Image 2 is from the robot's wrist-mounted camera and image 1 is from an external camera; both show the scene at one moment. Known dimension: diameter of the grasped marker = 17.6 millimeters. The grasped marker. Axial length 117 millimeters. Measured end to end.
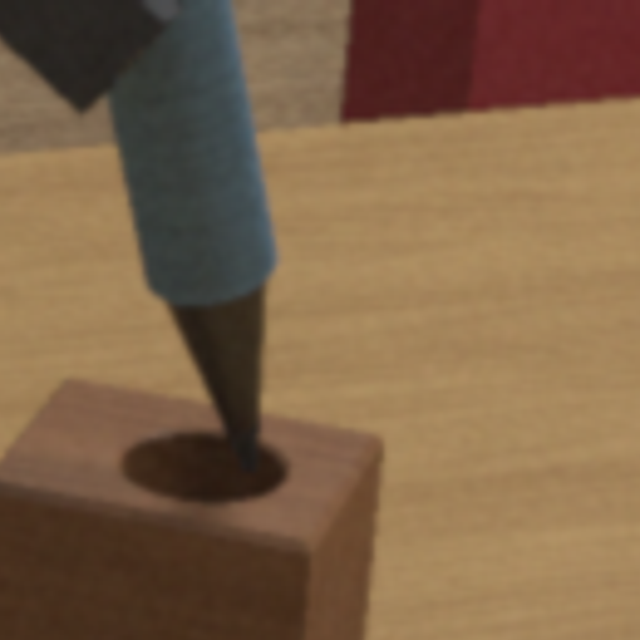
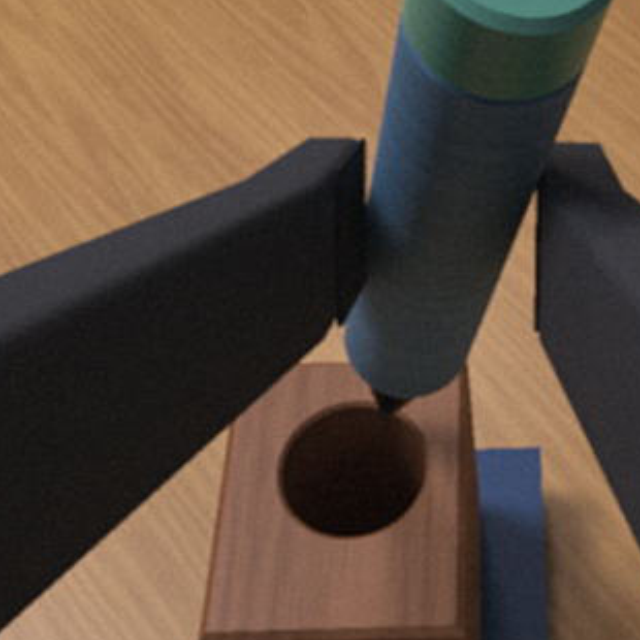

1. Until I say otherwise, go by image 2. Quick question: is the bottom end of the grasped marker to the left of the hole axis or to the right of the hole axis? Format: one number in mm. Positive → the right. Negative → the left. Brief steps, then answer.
Bottom at (386, 412), hole at (353, 467)
Gap along the axis ≈ 2.9 mm
Pushed straight in, it lands at (388, 421)
Its miss has a component of 43.2 px to the right
Scale that way ≈ 6.36 px/mm
Offset = 43.2 / 6.36 = 6.8 mm
Final answer: +6.8

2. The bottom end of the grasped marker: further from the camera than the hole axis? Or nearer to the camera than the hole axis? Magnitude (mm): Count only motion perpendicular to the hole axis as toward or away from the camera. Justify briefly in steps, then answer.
Image 2: bottom at (386, 412), hole at (353, 467)
Image 1: bottom at (251, 469), hole at (203, 464)
Let g be the gap along the axis, d the offset away from image 2's camera, and s the offset to the right in image 2
s ≈ 6.8 mm
In image 2 it looks 7.0 mm out along the axis: 0.48 g + 0.88 d - 0.03 s = 7.0
In image 1 it looks -0.3 mm out along the axis: 0.91 g - 0.01 d - 0.42 s = -0.3
Solving: g = 2.9 mm, d = 6.6 mm
Final answer: Further, 6.6 mm

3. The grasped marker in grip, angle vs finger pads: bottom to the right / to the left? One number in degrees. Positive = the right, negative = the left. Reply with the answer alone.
-12

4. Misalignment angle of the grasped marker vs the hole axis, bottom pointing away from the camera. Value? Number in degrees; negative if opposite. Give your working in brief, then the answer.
Bottom at (386, 412)
50 mm back along its center line: (423, 281)
If it were straight, that would be at (350, 216)
The difference has a component of 70.2 px nearer to the camera
At about 6.14 px/mm, that's 70.2 / 6.14 = 11.4 mm
Its upper end leans asin(11.4 / 50) = 13° that way, so its bottom points further from the camera
Final answer: +13
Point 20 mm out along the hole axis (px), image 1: (212, 327)
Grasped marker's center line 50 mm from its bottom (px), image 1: (186, 139)
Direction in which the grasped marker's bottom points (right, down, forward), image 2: [-0.19, 0.49, 0.85]
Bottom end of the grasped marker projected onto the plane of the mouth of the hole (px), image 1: (249, 489)

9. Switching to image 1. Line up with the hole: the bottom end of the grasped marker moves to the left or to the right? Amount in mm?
Left, 6.5 mm

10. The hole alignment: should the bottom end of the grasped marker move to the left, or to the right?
Left
